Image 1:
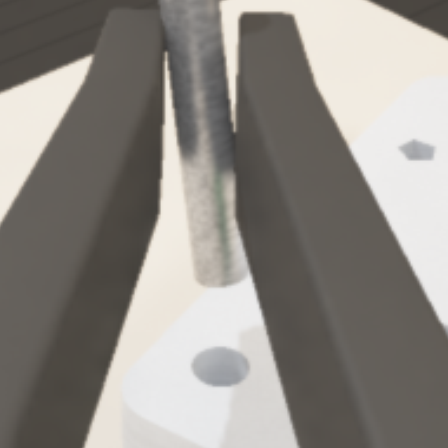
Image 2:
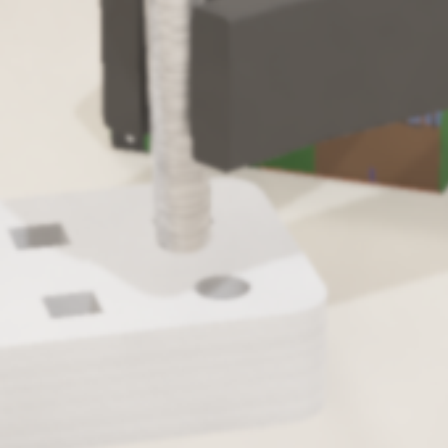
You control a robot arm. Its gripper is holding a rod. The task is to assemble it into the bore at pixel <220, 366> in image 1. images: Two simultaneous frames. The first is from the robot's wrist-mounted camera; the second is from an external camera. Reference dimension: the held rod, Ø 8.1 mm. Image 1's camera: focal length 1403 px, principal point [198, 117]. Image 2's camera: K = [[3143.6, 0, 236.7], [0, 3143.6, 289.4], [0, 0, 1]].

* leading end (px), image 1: [221, 273]
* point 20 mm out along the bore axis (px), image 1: [224, 258]
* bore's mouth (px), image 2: [222, 287]
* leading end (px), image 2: [183, 237]
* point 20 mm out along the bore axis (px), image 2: [221, 162]
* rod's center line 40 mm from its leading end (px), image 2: [174, 1]
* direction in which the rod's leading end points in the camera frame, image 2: [0.02, 0.80, 0.60]
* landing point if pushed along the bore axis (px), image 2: [184, 305]
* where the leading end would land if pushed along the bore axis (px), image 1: [219, 329]
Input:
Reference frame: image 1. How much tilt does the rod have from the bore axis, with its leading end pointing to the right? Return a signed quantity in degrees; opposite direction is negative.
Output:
7.6
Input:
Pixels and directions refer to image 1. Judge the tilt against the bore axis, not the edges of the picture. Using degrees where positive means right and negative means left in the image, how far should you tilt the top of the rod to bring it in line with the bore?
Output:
7.6°
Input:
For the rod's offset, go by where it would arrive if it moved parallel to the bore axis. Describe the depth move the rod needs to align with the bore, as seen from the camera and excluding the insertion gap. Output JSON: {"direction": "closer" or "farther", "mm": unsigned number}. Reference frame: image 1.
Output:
{"direction": "closer", "mm": 8}
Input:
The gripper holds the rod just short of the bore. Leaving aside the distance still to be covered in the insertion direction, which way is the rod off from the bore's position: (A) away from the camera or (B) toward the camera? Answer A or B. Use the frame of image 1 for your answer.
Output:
A
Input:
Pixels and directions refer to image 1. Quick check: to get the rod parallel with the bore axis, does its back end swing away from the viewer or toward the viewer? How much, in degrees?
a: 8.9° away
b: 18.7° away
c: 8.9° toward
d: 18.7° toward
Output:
c
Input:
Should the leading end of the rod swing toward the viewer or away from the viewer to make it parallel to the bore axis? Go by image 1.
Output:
away
